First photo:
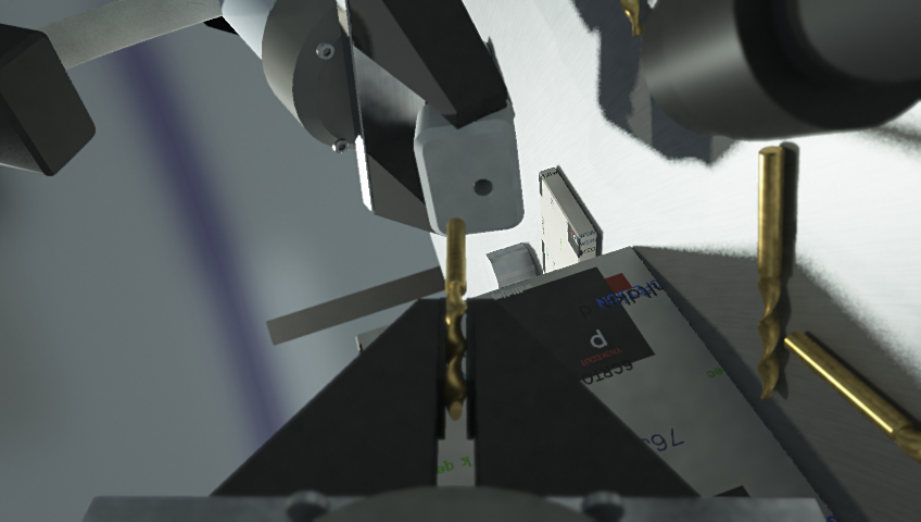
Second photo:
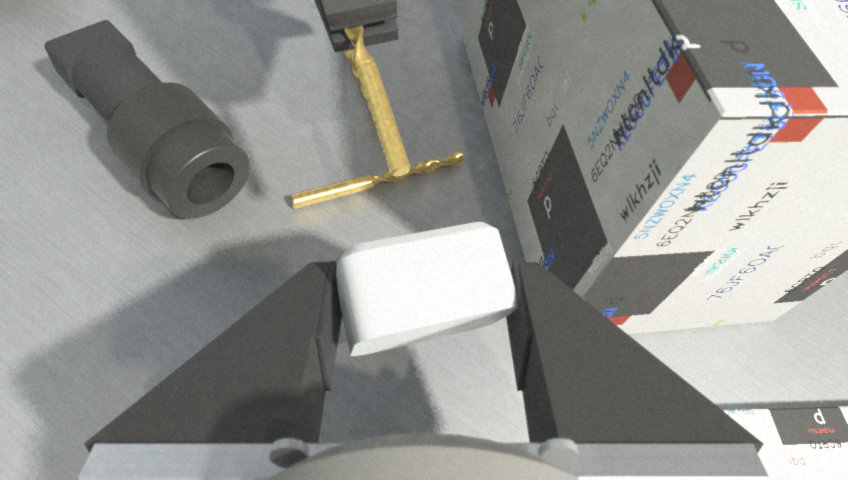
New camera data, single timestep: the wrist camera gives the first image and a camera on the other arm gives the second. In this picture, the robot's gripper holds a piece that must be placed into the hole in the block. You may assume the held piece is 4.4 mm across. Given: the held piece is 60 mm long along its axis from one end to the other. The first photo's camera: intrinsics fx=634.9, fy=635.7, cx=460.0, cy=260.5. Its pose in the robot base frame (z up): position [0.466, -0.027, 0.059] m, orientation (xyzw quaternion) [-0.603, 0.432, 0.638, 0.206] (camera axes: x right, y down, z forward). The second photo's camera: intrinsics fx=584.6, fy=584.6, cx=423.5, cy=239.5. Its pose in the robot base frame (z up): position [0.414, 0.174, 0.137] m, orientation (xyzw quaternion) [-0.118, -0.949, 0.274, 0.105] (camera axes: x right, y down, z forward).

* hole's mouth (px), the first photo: (483, 188)
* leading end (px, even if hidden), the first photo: (456, 224)
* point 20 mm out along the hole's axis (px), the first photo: (485, 232)
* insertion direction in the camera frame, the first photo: [0.00, -0.60, 0.80]
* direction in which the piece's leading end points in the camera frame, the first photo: [-0.01, -0.55, 0.84]
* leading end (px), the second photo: (401, 172)
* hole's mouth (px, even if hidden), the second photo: (414, 251)
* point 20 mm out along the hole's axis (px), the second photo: (394, 167)
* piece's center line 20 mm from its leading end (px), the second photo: (374, 91)
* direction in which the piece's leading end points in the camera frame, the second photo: [0.30, 0.92, -0.26]
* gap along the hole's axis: 15.7 mm
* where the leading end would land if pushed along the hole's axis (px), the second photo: (418, 242)
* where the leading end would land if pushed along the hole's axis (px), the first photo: (456, 191)

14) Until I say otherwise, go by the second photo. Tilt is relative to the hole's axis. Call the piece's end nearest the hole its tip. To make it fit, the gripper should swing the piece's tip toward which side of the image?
Left

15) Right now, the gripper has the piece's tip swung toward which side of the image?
Right

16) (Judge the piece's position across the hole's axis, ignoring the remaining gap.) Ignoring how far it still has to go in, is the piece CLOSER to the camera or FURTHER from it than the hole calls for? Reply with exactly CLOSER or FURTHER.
CLOSER

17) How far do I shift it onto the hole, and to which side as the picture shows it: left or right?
1.3 mm to the left

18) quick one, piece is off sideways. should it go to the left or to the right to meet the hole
to the left
